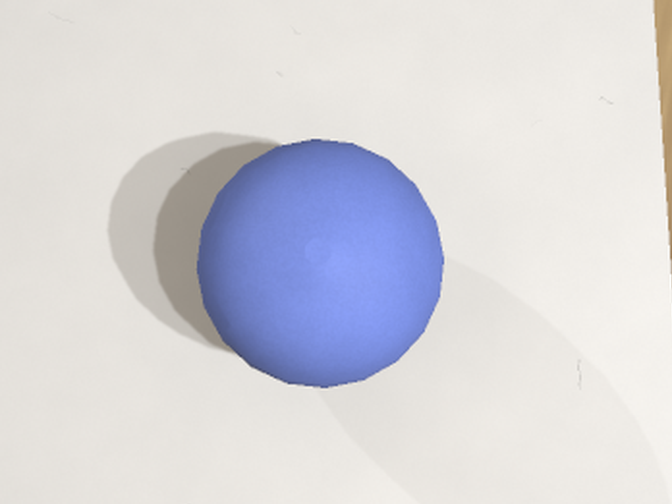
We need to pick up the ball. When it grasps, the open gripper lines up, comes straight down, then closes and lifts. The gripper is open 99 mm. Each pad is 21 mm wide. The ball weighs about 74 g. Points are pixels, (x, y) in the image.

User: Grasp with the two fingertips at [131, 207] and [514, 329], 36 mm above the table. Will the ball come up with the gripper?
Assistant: Yes.
